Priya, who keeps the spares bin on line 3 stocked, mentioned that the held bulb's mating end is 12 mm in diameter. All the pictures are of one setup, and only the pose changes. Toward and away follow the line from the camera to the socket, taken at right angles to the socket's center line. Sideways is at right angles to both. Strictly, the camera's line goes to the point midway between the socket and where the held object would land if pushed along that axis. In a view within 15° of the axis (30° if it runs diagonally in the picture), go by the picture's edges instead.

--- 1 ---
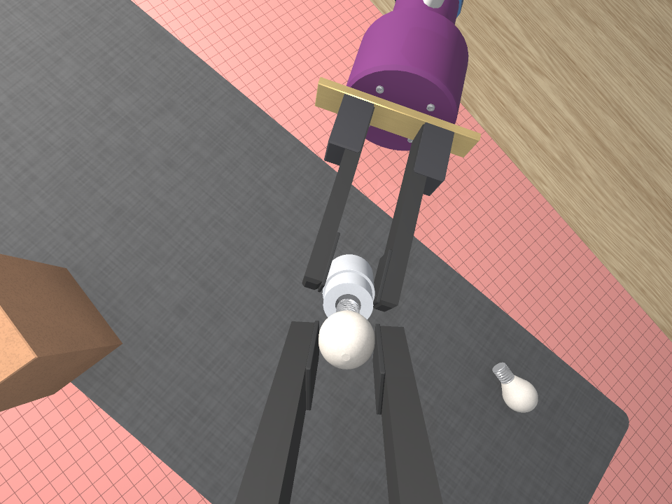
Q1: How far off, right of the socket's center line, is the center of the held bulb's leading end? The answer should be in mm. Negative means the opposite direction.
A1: 0.0
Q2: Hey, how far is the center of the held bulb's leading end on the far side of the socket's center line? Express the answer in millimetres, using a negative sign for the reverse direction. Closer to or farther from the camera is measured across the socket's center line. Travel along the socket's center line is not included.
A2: 0.0
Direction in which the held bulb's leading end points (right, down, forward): [0.05, -0.36, 0.93]
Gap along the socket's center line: 2.9 mm

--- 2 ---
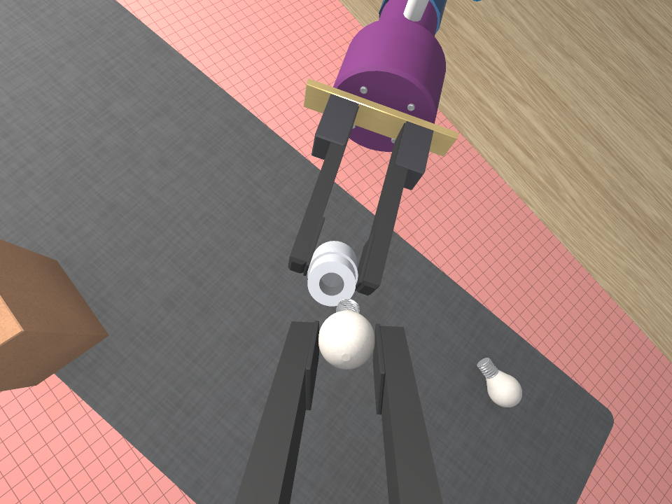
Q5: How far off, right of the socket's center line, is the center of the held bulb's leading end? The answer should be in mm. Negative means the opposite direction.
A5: +9.4
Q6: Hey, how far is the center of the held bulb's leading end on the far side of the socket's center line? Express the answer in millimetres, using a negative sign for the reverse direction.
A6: +7.7
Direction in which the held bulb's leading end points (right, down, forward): [0.05, -0.36, 0.93]
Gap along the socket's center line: 11.9 mm

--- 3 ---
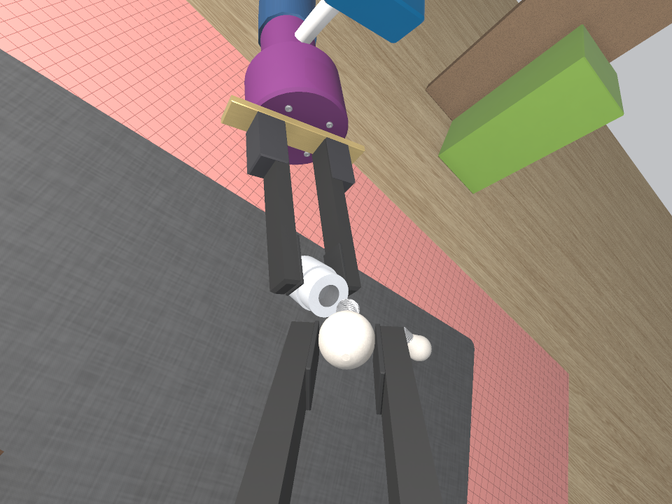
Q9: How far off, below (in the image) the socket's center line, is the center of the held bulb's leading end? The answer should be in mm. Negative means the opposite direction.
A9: -0.5
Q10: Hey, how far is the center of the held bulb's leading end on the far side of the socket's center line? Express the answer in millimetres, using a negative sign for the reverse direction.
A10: -2.6
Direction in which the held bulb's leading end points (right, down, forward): [0.05, -0.36, 0.93]
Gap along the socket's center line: 22.8 mm

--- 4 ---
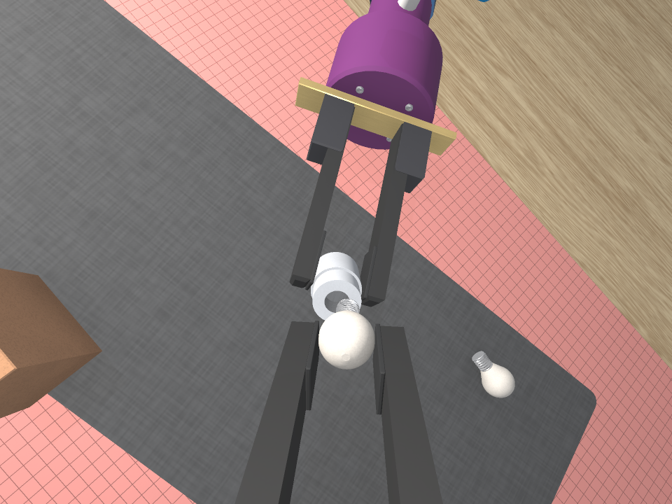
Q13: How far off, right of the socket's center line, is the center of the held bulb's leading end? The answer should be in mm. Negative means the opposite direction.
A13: +5.4
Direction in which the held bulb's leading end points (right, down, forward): [0.05, -0.36, 0.93]
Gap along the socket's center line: 7.1 mm

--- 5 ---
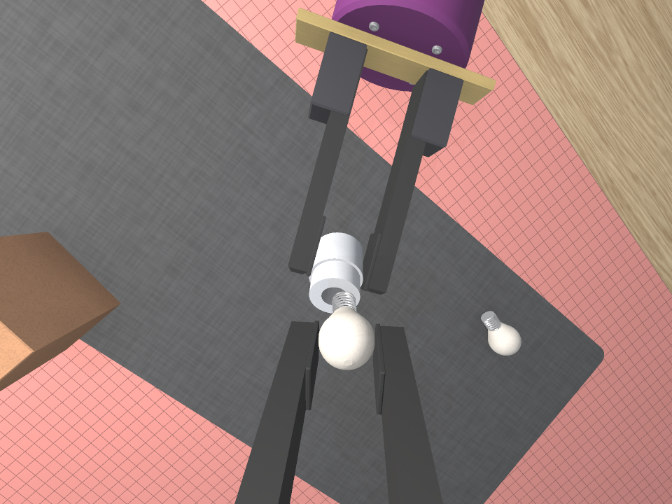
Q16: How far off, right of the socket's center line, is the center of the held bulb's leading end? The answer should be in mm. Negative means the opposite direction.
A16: +4.8
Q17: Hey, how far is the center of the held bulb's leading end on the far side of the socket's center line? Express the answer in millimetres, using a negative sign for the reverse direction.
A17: 0.0
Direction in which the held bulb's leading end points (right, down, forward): [-0.03, -0.55, 0.84]
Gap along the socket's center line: 1.8 mm

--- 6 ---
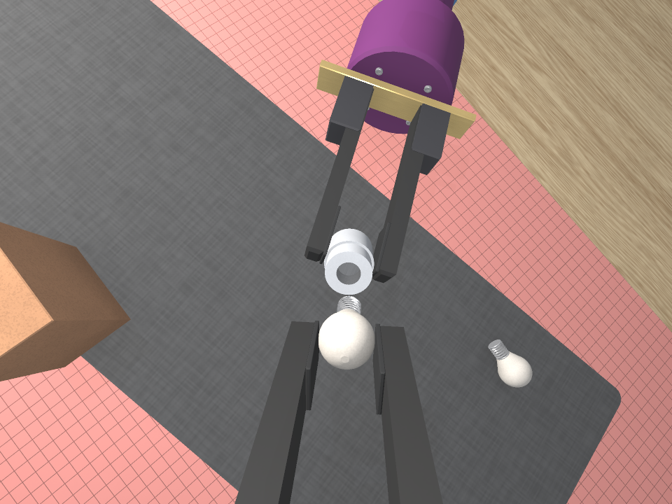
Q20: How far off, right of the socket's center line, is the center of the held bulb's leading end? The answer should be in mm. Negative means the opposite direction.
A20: +1.1
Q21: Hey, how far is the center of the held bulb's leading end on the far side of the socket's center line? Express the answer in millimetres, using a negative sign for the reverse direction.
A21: +9.5
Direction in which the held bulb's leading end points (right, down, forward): [0.08, -0.43, 0.90]
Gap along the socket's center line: 17.4 mm

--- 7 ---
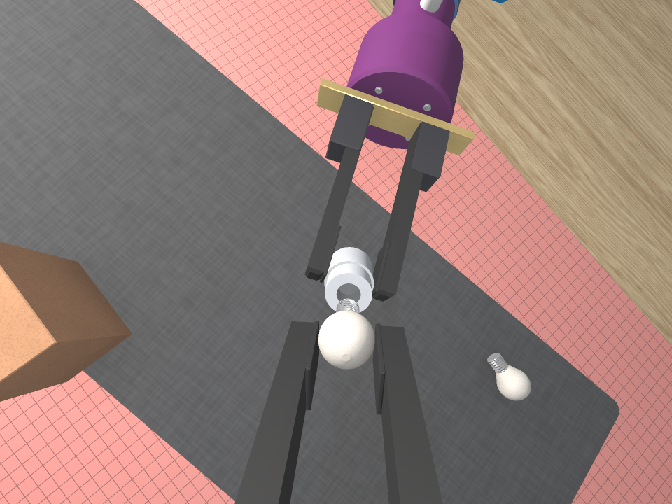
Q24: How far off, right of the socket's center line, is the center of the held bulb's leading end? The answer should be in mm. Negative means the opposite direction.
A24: -0.1
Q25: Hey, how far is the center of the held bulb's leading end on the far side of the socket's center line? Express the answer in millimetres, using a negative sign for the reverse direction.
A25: 0.0
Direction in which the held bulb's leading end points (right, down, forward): [0.05, -0.37, 0.93]
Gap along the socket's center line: 14.7 mm

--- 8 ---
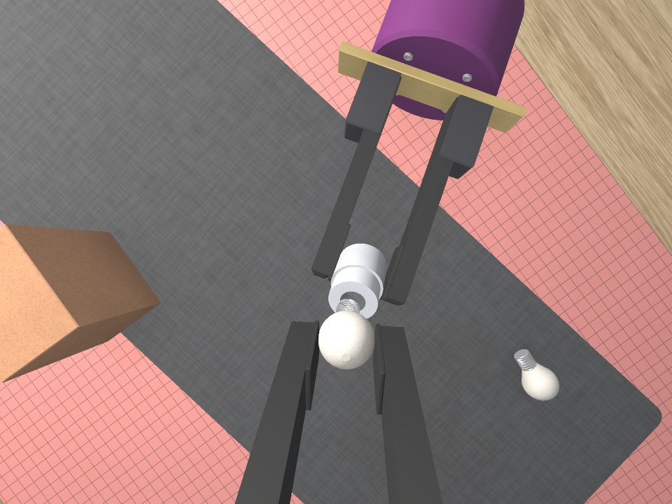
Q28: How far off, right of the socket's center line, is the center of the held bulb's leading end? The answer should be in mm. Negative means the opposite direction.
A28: -1.5
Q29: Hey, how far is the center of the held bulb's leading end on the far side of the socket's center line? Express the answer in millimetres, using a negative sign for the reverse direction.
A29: +1.5
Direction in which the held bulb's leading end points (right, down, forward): [0.05, -0.36, 0.93]
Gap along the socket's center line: 4.1 mm
